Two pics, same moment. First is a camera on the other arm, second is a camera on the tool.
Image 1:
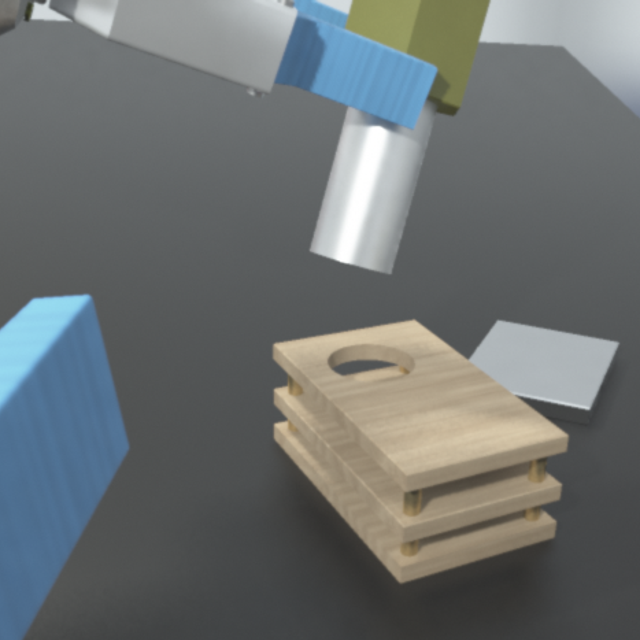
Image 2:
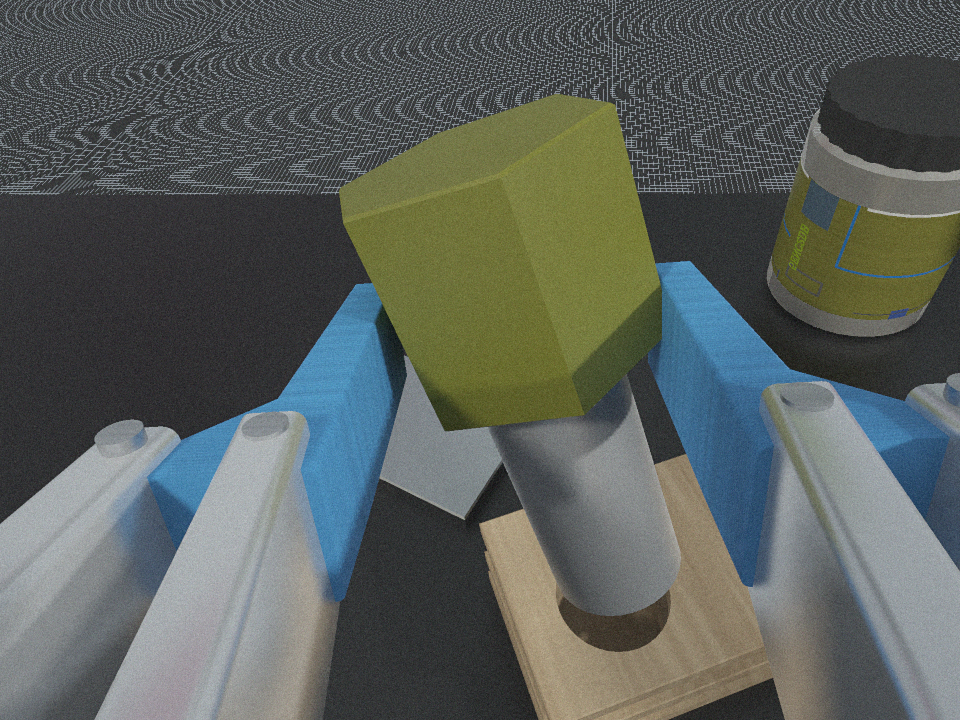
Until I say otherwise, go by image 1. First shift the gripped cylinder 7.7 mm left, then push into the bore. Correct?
Not yet. That move goes the wrong way. Swing the gripped cylinder's rear end 13.5° left and 18.5° toward the camera, pivoting on its lower end. Move the gripped cylinder 7.7 mm right. Then push it straight in.
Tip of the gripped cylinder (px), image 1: (350, 262)
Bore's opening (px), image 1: (371, 362)
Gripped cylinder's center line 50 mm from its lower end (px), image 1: (394, 101)
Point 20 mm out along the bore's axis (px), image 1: (373, 304)
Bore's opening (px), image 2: (612, 593)
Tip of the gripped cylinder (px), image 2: (616, 561)
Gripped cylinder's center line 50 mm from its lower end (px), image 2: (542, 363)
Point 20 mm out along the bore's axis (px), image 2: (617, 556)
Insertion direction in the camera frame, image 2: [0.09, 0.68, 0.73]
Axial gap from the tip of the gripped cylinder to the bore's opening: 33.3 mm
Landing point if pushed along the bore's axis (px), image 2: (607, 623)
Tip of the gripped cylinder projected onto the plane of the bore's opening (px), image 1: (347, 360)

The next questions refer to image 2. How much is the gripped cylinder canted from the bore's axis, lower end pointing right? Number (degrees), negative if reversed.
+19.1
